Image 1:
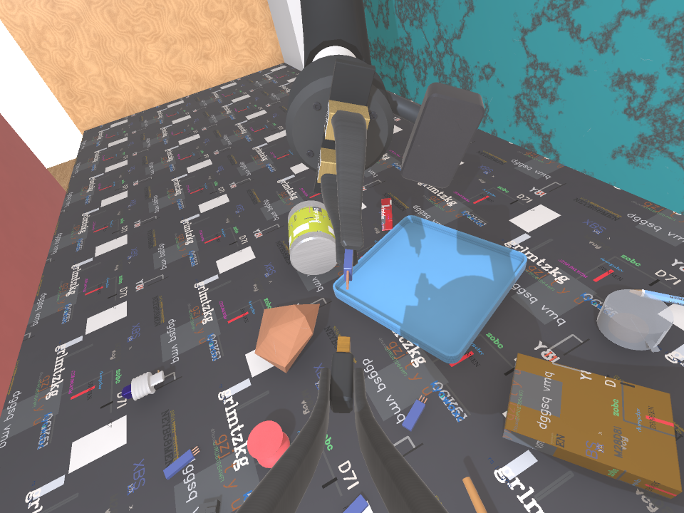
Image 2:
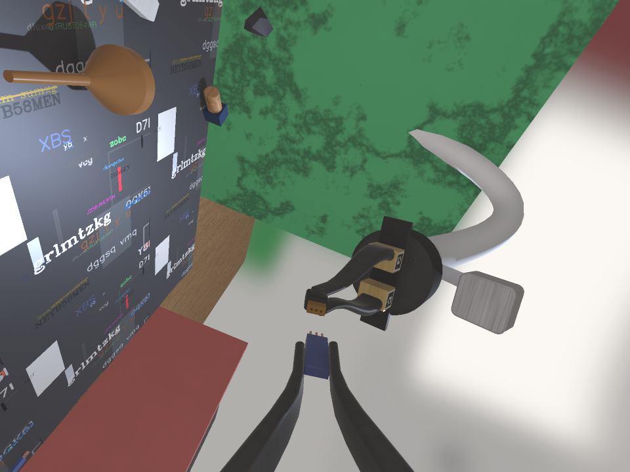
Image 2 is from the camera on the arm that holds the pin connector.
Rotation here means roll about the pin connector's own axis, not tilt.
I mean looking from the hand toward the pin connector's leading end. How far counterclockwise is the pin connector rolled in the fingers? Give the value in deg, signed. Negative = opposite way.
-13
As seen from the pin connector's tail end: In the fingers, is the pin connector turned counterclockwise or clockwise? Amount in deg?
Clockwise, 13°
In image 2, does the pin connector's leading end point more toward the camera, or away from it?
Away
